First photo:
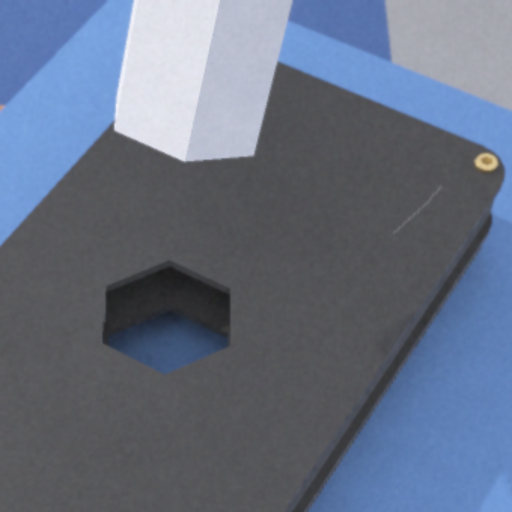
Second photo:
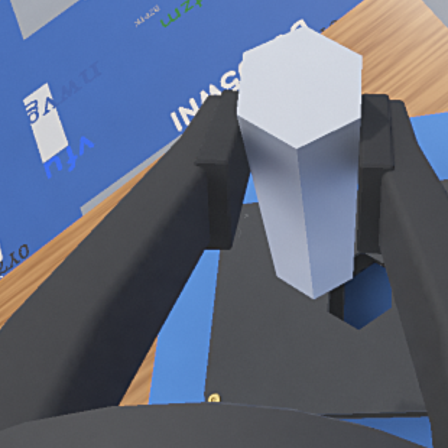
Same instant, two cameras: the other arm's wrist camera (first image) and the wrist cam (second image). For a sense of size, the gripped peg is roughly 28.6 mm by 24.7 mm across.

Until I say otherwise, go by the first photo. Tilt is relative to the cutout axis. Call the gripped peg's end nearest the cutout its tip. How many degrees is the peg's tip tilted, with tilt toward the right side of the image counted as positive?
-11°
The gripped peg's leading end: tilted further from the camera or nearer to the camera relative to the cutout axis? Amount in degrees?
19 deg nearer
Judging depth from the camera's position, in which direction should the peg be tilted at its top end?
Toward the camera's position
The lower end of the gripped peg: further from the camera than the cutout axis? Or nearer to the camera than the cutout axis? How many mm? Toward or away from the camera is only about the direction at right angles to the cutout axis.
2 mm further
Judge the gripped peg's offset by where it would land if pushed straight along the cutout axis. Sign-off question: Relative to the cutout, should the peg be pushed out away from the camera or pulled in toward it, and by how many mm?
In toward the camera, 2 mm
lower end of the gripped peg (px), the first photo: [184, 125]
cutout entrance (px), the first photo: [167, 315]
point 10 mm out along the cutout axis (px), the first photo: [166, 284]
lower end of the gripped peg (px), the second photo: [315, 255]
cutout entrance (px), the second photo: [359, 289]
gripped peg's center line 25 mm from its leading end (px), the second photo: [313, 231]
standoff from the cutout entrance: 51 mm
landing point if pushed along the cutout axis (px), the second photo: [368, 293]
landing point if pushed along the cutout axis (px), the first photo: [183, 306]
